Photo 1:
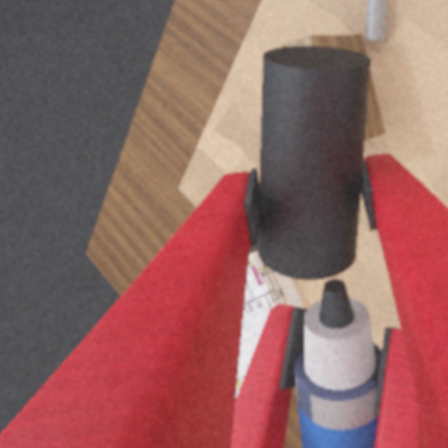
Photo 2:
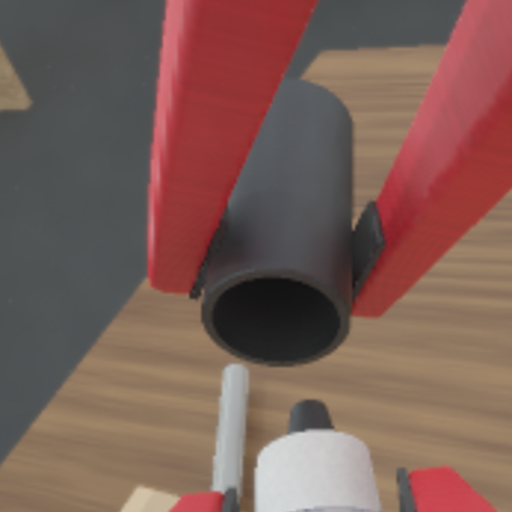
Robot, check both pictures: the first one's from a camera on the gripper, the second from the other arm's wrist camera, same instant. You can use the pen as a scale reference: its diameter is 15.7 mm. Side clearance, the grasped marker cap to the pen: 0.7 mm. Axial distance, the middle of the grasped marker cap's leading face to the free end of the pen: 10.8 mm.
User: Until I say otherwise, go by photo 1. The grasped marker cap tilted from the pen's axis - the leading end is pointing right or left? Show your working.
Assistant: Leading end at [307, 251]
30 mm back along its center line: [314, 109]
If it were straight, that would be at [294, 110]
The difference has a component of 19.3 px right
At about 5.29 px/mm, that's 19.3 / 5.29 = 3.6 mm
Its rear end leans asin(3.6 / 30) = 7° that way, so its leading end points left
Final answer: left
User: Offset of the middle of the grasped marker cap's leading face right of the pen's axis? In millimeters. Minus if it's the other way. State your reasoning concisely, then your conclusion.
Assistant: Leading end at [307, 251], pen at [334, 285]
Gap along the axis ≈ 10.8 mm
Pushed straight on, it lands at [311, 298]
Its miss has a component of 24.2 px left
Scale that way ≈ 4.78 px/mm
Offset = 24.2 / 4.78 = 5.1 mm
Final answer: -5.1
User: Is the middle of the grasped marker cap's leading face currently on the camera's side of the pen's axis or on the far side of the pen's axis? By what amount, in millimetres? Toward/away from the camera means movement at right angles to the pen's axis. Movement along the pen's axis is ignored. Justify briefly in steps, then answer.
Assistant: Photo 1: leading end at [307, 251], pen at [334, 285]
Photo 2: leading end at [276, 321], pen at [308, 409]
Let g be the gap along the axis, d the offset away from photo 1's camera, and s the offset to the right in photo 1
s ≈ -5.1 mm
In photo 1 it looks 6.7 mm out along the axis: 0.82 g + 0.57 d + 0.01 s = 6.7
In photo 2 it looks 12.0 mm out along the axis: 0.83 g - 0.51 d - 0.21 s = 12.0
Solving: g = 10.9 mm, d = -3.8 mm
Final answer: 3.8 mm to the camera's side
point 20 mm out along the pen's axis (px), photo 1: [328, 199]
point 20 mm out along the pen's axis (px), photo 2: [298, 293]
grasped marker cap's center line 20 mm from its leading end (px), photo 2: [284, 218]
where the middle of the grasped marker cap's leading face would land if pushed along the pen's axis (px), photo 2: [280, 388]
